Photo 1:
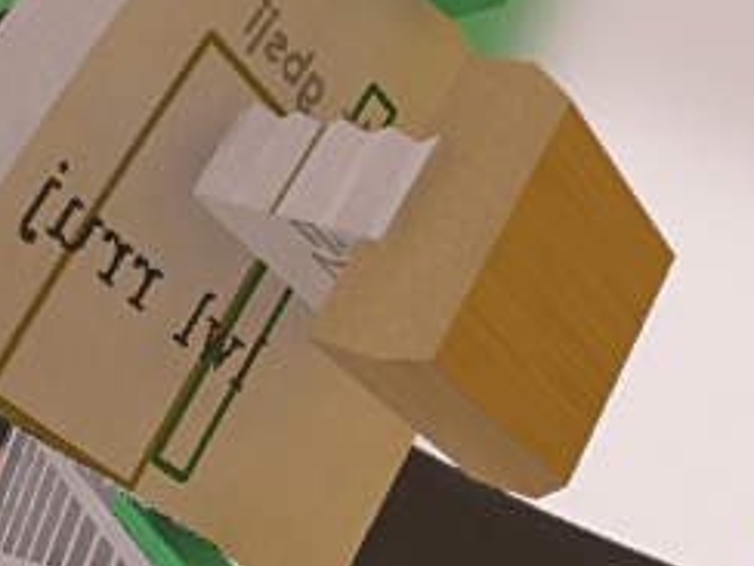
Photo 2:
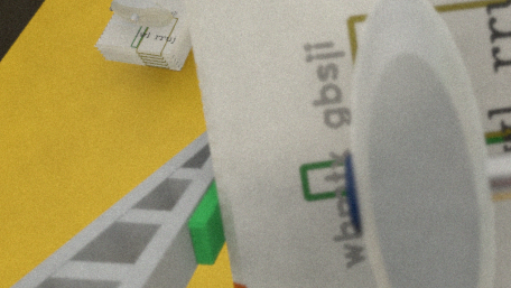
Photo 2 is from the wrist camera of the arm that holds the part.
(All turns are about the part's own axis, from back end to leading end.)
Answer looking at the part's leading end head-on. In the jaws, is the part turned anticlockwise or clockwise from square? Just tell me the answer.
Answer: Clockwise
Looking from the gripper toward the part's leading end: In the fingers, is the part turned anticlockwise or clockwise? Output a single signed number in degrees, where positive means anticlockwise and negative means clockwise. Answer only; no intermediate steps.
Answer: 12
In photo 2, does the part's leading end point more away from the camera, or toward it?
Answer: Away
